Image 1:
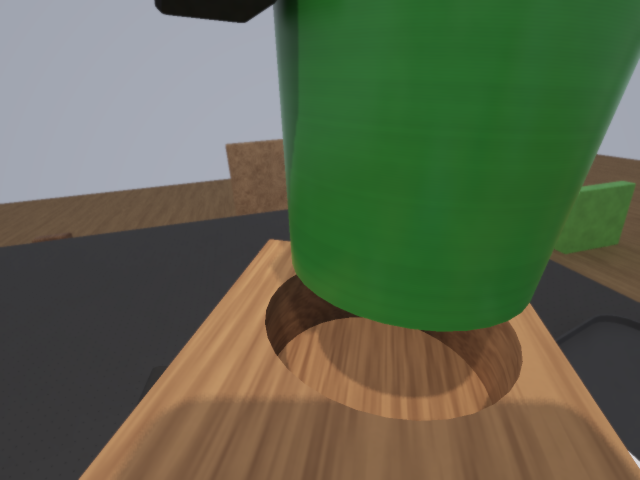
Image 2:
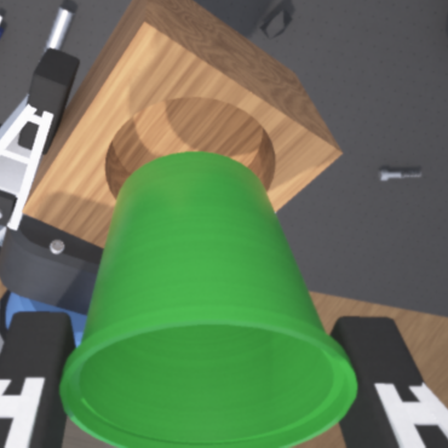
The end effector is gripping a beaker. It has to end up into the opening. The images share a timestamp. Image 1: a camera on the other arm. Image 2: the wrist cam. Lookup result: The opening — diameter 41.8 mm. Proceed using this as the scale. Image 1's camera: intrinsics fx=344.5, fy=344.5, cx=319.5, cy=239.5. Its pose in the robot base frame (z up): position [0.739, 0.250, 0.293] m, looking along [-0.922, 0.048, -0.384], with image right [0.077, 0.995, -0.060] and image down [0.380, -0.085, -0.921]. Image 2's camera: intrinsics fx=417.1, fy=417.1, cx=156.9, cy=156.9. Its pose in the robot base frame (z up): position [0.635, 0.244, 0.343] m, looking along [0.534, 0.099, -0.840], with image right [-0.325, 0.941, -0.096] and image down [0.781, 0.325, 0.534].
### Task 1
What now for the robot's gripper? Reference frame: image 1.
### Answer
It's lined up and straight, so guide it straight in.
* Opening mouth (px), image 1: (386, 314)
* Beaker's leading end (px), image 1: (404, 258)
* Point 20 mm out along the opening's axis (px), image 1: (402, 203)
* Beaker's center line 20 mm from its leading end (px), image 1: (425, 121)
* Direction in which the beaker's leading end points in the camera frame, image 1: [-0.04, 0.91, 0.41]
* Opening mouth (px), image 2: (189, 172)
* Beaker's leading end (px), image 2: (191, 213)
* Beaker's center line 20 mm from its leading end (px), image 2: (196, 287)
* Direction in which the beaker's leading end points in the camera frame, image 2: [0.01, -0.59, 0.81]
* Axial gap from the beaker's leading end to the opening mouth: 11.9 mm
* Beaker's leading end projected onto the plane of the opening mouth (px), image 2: (188, 180)
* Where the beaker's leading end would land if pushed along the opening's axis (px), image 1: (394, 322)
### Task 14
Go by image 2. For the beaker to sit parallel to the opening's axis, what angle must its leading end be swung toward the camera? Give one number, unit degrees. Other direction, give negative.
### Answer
0
